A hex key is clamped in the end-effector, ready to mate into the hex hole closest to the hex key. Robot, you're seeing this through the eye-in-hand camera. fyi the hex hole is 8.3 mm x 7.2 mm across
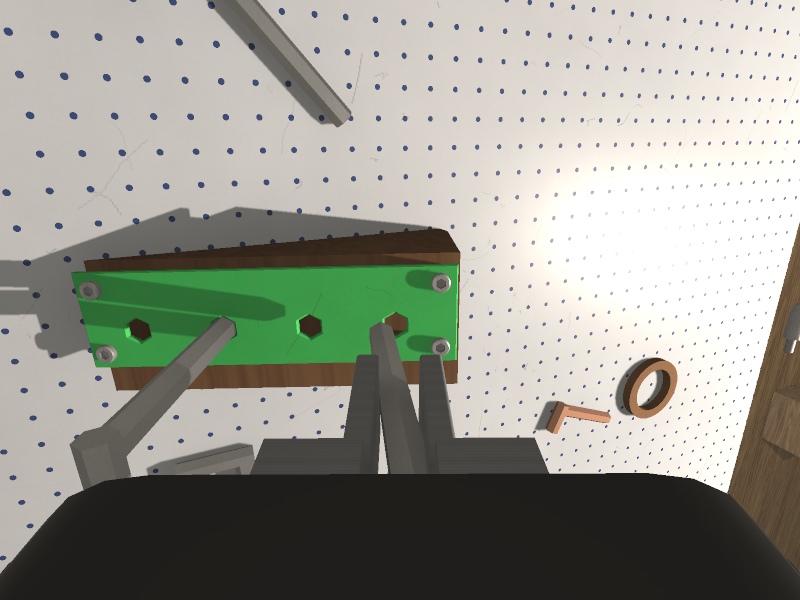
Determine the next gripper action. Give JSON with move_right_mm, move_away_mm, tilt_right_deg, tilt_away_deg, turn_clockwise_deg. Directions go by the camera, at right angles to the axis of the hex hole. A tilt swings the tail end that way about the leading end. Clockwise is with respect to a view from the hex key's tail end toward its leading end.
{"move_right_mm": 4.5, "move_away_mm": 0.2, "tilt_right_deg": -7, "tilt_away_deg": 1, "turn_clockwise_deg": -1}
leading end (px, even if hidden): (380, 332)
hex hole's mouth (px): (395, 325)
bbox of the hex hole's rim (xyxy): [384, 314, 406, 336]
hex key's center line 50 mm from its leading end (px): (400, 427)
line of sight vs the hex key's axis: 23°
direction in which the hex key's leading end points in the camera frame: [-0.12, -0.31, 0.94]
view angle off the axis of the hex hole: 22°
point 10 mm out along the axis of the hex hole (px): (395, 337)
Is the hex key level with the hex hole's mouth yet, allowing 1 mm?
no
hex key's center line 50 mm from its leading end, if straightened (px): (371, 430)
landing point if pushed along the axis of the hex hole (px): (381, 324)
